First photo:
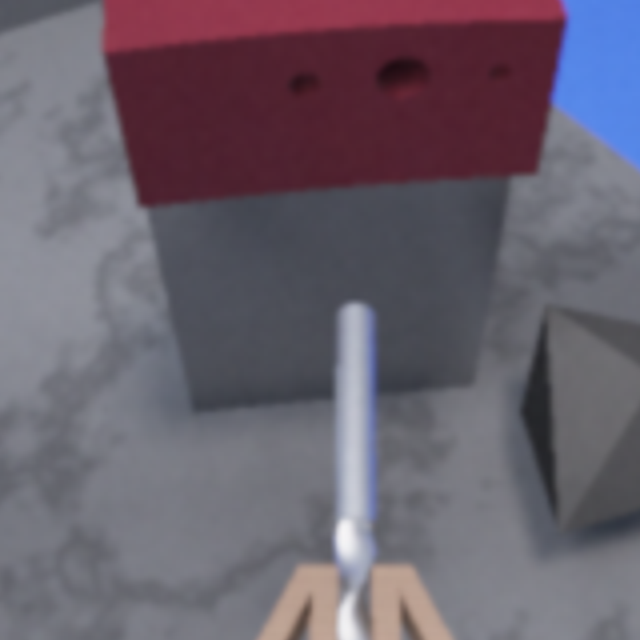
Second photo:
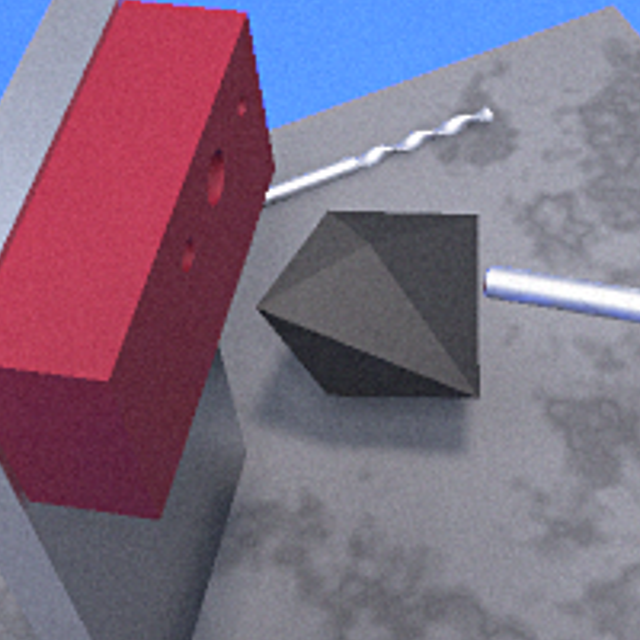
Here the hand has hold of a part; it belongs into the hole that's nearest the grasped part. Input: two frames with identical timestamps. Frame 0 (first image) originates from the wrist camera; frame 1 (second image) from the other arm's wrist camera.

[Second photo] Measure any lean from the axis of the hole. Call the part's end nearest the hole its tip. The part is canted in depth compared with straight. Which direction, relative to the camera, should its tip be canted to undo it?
Toward the camera
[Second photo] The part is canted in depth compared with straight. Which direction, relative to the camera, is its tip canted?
Away from the camera
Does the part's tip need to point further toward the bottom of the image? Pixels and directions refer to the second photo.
Yes
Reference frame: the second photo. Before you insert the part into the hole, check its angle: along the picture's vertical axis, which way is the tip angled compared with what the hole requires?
Up
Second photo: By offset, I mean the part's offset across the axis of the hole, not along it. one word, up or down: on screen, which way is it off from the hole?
up
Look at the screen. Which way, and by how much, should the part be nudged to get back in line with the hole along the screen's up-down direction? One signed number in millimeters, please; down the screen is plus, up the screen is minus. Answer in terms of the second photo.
+2 mm
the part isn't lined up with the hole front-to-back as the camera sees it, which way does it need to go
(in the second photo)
forward, toward the camera
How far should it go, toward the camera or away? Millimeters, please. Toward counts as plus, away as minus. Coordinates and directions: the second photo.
+3 mm
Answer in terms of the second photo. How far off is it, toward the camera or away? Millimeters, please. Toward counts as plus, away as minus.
-3 mm
